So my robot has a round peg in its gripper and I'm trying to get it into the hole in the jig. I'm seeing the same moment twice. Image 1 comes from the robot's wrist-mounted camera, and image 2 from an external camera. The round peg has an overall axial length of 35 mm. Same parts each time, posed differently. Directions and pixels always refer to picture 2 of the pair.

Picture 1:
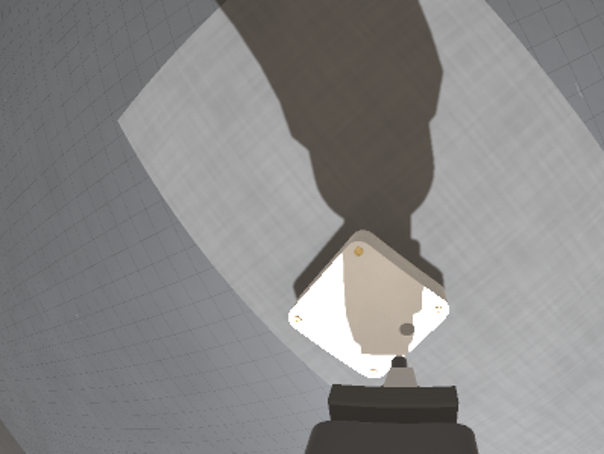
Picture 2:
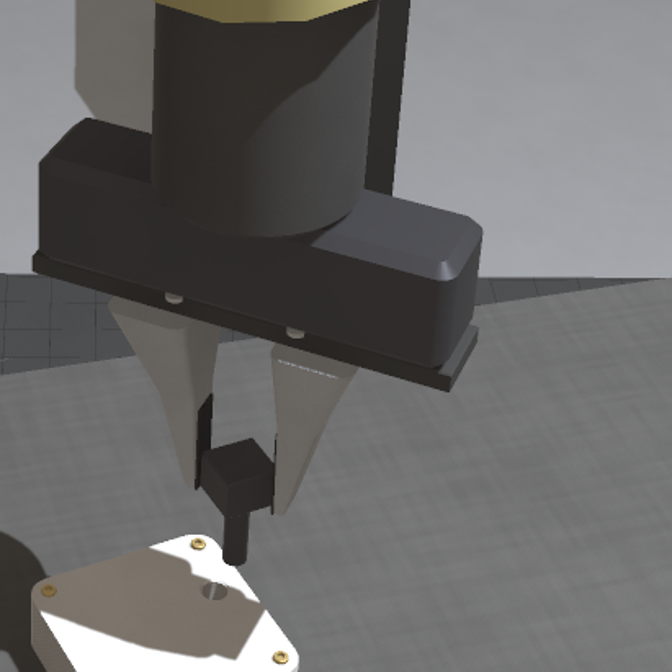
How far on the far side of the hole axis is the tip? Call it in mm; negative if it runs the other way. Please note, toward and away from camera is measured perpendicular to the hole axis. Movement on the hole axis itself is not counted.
-5.9
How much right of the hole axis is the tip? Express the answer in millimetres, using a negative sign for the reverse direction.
5.2
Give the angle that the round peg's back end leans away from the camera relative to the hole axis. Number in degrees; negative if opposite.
1
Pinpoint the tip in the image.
(234, 557)

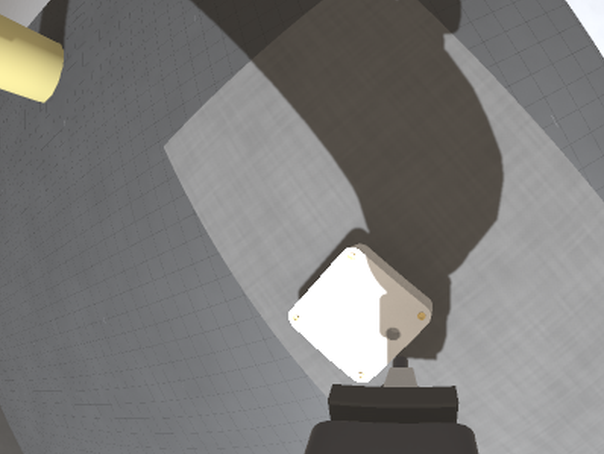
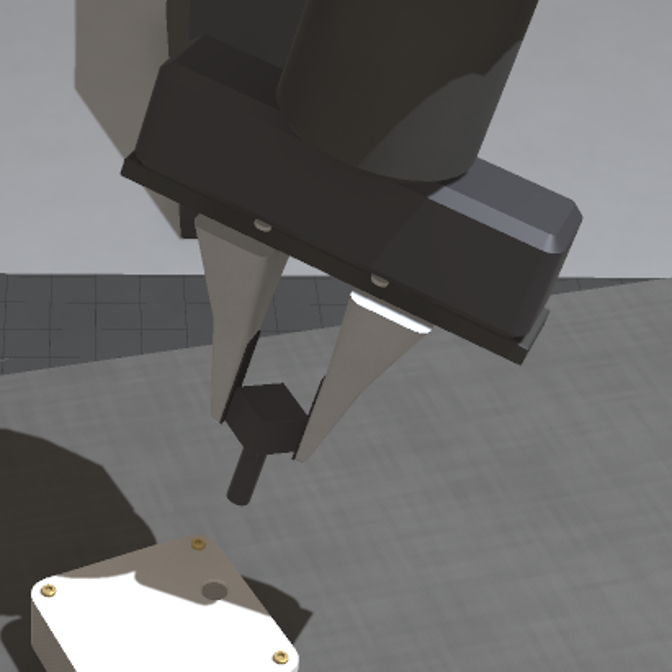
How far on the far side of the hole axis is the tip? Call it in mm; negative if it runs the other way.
6.6
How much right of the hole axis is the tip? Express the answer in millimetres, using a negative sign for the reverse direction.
5.3
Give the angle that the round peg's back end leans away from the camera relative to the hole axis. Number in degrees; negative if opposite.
2
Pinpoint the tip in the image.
(238, 497)
